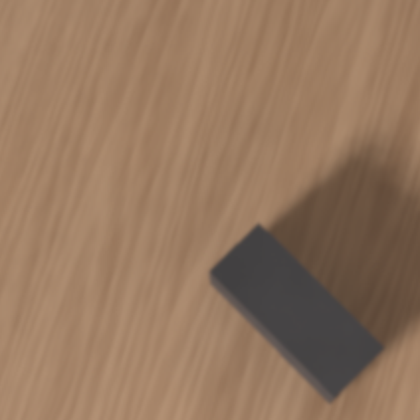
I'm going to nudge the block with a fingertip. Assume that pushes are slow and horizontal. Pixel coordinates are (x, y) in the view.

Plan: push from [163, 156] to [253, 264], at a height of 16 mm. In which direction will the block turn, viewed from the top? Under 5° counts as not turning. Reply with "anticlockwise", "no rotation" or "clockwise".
no rotation
